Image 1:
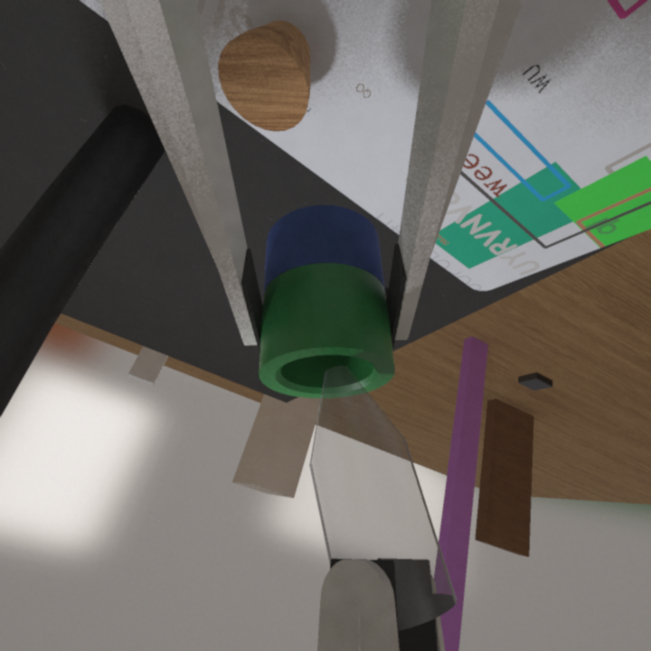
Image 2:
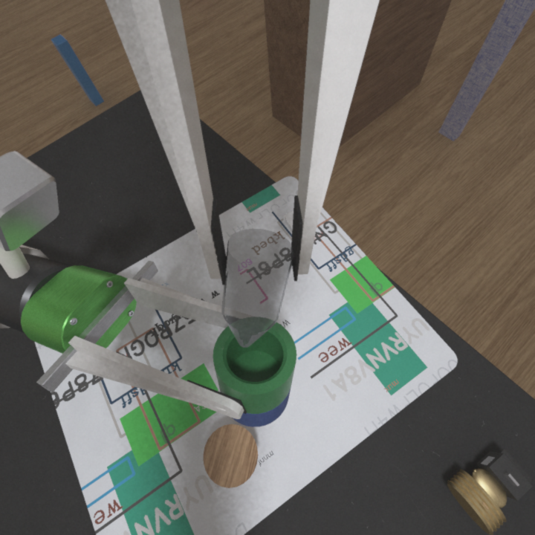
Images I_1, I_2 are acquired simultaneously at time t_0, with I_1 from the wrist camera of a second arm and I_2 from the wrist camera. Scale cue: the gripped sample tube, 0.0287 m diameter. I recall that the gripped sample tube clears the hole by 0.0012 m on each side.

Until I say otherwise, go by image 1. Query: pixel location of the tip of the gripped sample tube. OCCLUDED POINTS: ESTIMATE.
(336, 370)
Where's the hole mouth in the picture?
(327, 376)
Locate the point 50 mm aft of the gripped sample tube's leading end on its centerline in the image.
(382, 546)
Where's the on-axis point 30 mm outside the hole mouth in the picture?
(330, 471)
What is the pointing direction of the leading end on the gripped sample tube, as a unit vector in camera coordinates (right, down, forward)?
[-0.23, -0.87, 0.43]
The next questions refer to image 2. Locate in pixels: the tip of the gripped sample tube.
(245, 342)
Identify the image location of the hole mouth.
(255, 352)
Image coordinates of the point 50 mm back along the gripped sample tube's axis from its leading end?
(256, 273)
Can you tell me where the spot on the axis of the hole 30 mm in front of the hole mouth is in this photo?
(254, 322)
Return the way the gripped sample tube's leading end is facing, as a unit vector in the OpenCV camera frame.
[-0.15, 0.77, 0.62]
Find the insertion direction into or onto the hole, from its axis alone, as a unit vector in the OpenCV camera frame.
[-0.03, 0.66, 0.75]
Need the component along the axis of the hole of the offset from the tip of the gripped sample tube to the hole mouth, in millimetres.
0.9 mm
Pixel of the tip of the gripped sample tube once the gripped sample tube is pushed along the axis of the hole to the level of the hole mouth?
(245, 342)
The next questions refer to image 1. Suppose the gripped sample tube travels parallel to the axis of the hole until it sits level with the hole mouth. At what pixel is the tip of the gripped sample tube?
(336, 367)
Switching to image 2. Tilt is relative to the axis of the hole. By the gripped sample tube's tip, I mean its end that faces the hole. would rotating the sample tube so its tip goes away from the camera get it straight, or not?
yes
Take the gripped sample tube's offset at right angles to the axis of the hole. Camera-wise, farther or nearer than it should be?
Farther
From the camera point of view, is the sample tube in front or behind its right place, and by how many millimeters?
Behind, 6.0 mm
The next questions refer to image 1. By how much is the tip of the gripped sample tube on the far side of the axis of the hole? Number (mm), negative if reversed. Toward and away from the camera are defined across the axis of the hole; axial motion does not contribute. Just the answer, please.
-7.3
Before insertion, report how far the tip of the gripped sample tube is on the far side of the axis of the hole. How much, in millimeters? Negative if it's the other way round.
-7.3
